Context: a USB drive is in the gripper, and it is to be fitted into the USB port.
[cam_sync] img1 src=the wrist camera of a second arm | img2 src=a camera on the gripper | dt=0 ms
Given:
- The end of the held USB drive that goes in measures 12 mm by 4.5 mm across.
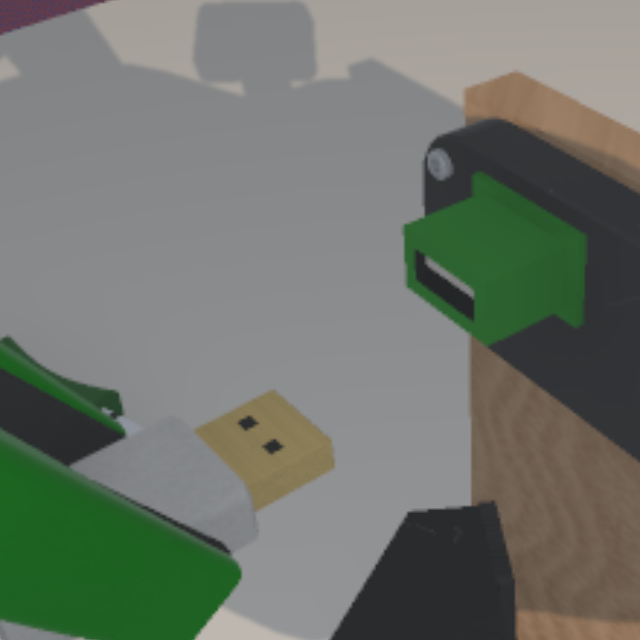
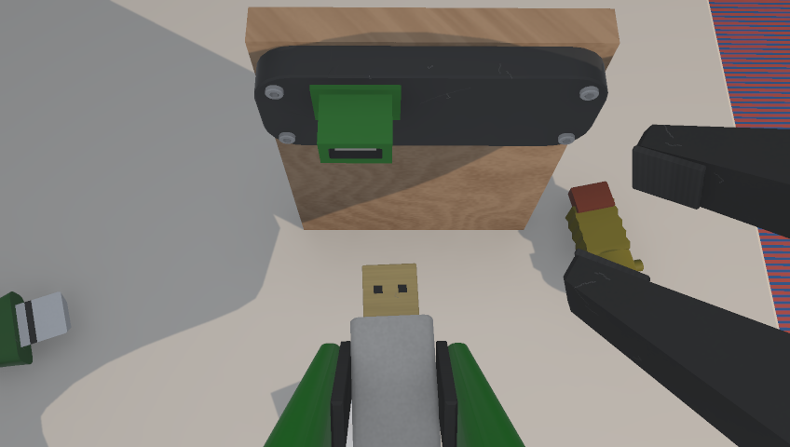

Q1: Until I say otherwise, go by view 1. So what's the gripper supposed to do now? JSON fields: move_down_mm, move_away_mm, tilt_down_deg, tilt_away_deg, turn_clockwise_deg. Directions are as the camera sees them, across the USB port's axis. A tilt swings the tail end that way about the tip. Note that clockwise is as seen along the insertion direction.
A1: {"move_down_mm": -8.5, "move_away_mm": 2.9, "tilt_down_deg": -2, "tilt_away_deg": 1, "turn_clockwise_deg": 0}
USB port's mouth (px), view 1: (444, 284)
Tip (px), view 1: (304, 427)
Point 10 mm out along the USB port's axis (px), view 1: (378, 314)
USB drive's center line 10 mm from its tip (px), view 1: (230, 466)
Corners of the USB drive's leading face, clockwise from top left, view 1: (273, 387), (332, 439), (336, 468), (277, 416)
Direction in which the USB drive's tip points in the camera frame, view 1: [0.79, -0.40, 0.46]
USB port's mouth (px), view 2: (355, 153)
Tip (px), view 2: (389, 266)
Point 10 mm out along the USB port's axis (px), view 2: (354, 193)
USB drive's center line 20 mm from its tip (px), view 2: (393, 356)
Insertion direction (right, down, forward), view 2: [0.00, -0.93, 0.38]
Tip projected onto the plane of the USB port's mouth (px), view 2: (389, 162)
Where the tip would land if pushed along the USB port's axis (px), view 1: (482, 341)

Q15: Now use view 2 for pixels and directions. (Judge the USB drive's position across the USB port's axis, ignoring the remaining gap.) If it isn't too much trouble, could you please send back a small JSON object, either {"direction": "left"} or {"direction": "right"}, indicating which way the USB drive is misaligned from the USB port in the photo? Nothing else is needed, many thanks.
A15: {"direction": "right"}

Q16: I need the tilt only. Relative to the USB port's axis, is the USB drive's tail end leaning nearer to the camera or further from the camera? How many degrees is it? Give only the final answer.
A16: 1 deg further
